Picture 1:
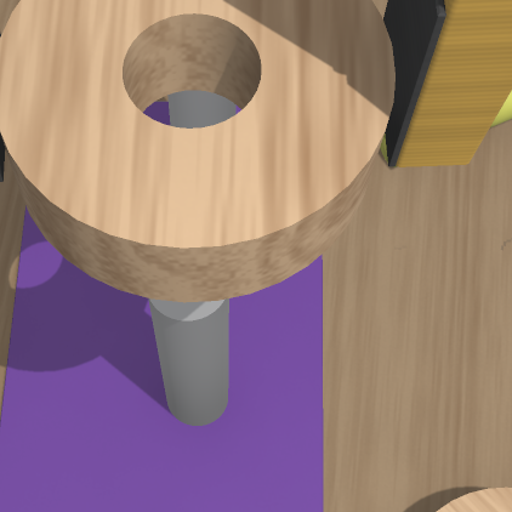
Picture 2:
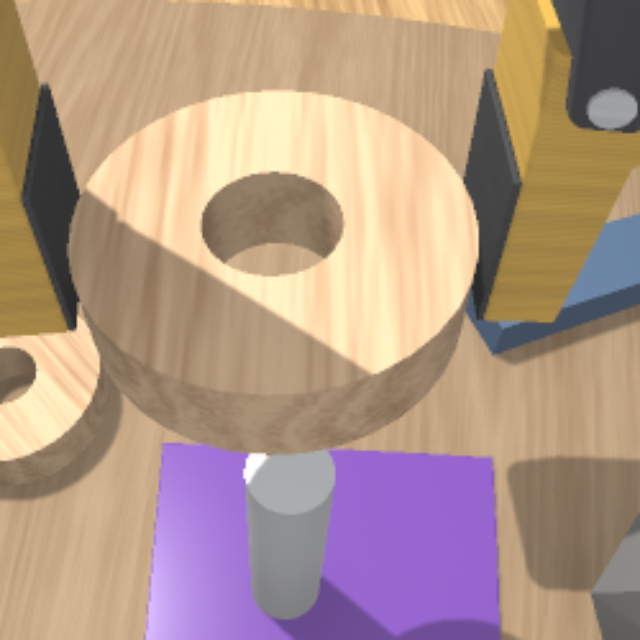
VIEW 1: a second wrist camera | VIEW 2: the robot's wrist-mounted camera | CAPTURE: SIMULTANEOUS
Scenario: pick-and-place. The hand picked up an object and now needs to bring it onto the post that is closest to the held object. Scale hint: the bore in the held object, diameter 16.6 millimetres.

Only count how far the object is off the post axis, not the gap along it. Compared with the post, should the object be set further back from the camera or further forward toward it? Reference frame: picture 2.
Further forward

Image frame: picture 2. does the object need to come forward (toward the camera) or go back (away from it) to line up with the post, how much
forward, 3.4 mm

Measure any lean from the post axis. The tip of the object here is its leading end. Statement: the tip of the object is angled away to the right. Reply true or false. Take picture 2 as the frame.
true

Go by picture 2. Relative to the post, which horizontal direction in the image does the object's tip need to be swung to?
Left

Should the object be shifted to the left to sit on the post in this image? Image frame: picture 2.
No
